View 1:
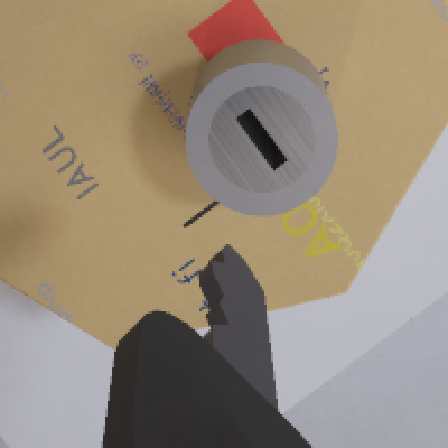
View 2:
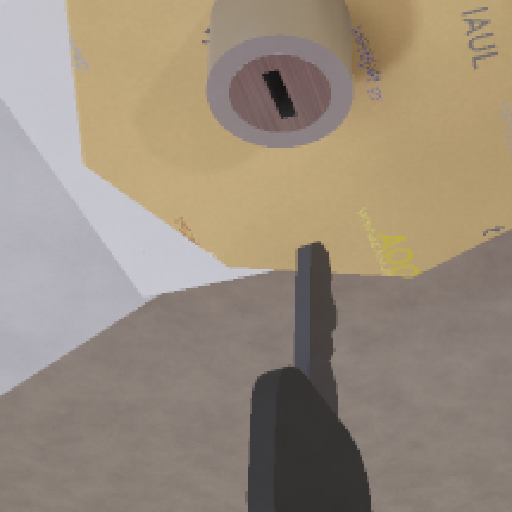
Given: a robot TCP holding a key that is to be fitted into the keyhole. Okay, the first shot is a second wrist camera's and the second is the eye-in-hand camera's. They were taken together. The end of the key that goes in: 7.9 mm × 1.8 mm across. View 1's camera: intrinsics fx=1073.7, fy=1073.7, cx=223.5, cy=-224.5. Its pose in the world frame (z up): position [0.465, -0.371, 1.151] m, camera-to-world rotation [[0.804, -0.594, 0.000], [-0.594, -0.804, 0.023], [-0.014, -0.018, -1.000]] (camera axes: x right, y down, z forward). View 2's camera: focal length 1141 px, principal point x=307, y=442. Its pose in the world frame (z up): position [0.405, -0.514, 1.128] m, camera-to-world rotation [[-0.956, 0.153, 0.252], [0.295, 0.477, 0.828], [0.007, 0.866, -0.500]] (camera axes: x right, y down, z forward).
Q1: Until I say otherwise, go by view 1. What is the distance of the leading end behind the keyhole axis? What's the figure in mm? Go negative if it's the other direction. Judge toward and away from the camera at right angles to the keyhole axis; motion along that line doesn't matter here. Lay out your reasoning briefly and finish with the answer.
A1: View 1: leading end at x=230, y=257, keyhole at x=261, y=139
View 2: leading end at x=317, y=248, keyhole at x=279, y=94
Let g be the gap along the axis, d the offset away from view 1's camera, and s the offset to the right in view 1
s ≈ -4.0 mm
In view 1 it looks 11.5 mm out along the axis: 0.3 g + 0.95 d + 0.04 s = 11.5
In view 2 it looks 17.9 mm out along the axis: 0.68 g - 0.7 d - 0.21 s = 17.9
Solving: g = 28.5 mm, d = 3.3 mm
Final answer: 3.3

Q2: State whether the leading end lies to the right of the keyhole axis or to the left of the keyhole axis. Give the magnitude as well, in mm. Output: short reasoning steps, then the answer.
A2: Leading end at x=230, y=257, keyhole at x=261, y=139
Gap along the axis ≈ 28.3 mm
Pushed straight in, it lands at x=231, y=164
Its miss has a component of 30.5 px to the left
Scale that way ≈ 7.63 px/mm
Offset = 30.5 / 7.63 = 4.0 mm
Final answer: 4.0 mm left

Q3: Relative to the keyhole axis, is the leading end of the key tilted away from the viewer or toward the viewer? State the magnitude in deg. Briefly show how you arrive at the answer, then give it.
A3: Leading end at x=230, y=257
20 mm back along its center line: x=236, y=369
If it were straight, that would be at x=228, y=357
The difference has a component of 12.8 px away from the viewer
At about 11.74 px/mm, that's 12.8 / 11.74 = 1.1 mm
Its back end leans asin(1.1 / 20) = 3° that way, so its leading end points toward the viewer
Final answer: 3° toward

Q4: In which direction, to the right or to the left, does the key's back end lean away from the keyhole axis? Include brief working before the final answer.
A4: Leading end at x=230, y=257
20 mm back along its center line: x=236, y=369
If it were straight, that would be at x=228, y=357
The difference has a component of 8.4 px to the right
At about 11.62 px/mm, that's 8.4 / 11.62 = 0.7 mm
Its back end leans asin(0.7 / 20) = 2° that way, so its leading end points to the left
Final answer: right

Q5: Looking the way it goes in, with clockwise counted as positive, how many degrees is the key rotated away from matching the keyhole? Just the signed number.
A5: -8

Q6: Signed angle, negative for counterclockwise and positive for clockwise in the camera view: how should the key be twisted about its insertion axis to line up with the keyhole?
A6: 8°
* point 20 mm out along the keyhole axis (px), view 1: x=265, y=196
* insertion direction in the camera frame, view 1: [0.01, 0.02, 1.00]
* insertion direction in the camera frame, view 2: [-0.01, -0.87, 0.50]
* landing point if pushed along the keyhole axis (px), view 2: x=315, y=84

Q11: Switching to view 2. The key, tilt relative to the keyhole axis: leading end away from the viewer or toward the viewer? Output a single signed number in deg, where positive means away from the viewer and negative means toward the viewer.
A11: 4

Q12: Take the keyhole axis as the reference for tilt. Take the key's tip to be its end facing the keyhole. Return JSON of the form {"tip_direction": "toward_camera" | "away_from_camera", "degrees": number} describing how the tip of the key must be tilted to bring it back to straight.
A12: {"tip_direction": "toward_camera", "degrees": 4}
